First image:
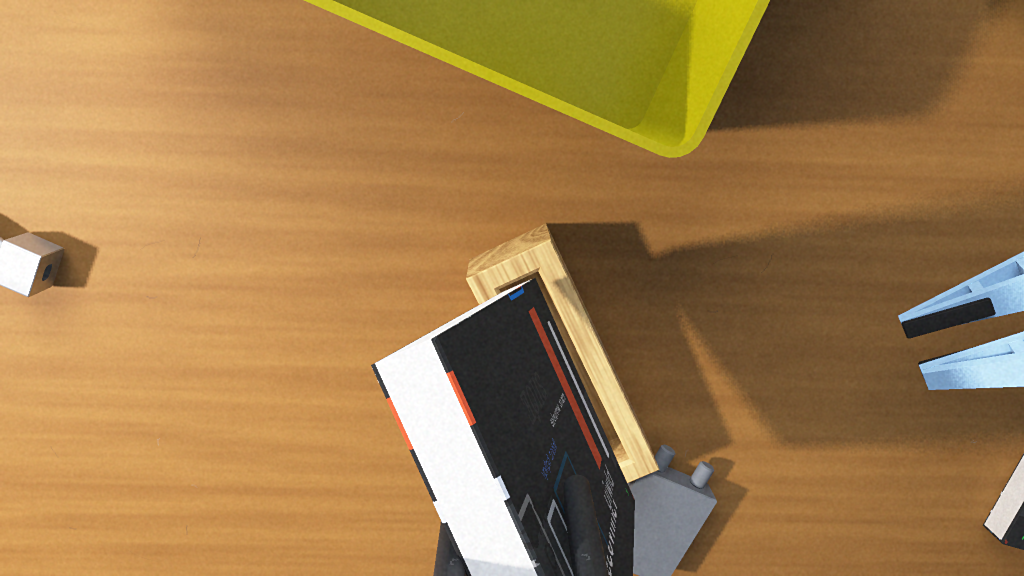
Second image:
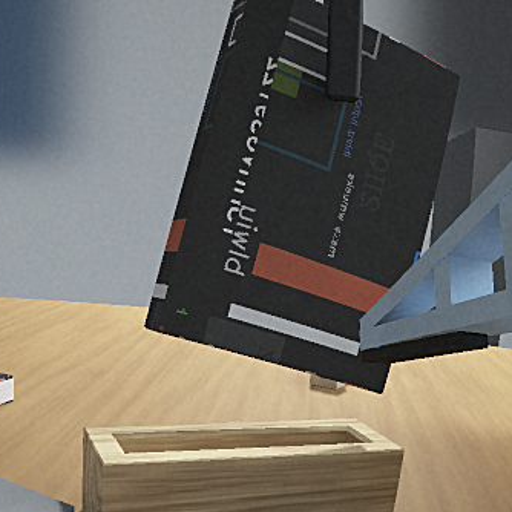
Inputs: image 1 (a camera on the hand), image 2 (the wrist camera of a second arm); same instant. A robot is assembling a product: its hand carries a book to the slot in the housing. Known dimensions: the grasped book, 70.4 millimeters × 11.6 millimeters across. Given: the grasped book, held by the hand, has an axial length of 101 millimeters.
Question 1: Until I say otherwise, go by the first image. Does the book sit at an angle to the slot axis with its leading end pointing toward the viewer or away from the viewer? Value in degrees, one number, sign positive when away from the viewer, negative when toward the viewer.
12
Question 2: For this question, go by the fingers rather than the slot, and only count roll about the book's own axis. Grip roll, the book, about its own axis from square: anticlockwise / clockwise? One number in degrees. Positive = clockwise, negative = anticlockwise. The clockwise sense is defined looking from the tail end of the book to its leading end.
-23
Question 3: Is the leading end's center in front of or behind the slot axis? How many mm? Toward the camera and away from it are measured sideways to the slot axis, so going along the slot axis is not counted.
4.3 mm in front
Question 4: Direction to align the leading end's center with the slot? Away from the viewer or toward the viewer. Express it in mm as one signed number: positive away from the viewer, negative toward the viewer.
4.3
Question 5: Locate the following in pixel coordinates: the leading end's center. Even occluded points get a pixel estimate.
(567, 396)
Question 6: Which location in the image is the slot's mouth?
(566, 378)
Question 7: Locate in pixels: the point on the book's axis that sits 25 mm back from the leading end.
(556, 420)
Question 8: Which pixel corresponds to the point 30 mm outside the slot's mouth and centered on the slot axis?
(576, 421)
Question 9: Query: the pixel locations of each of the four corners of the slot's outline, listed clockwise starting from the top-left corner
(499, 290), (538, 272), (629, 460), (592, 476)
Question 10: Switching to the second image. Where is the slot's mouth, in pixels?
(247, 438)
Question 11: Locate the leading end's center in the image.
(269, 362)
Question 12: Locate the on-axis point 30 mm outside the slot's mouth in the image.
(257, 332)
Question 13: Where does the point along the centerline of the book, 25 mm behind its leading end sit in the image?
(293, 274)
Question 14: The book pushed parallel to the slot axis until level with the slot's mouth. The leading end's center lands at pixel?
(261, 437)
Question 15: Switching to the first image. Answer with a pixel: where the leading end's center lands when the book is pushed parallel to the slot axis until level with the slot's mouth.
(561, 367)
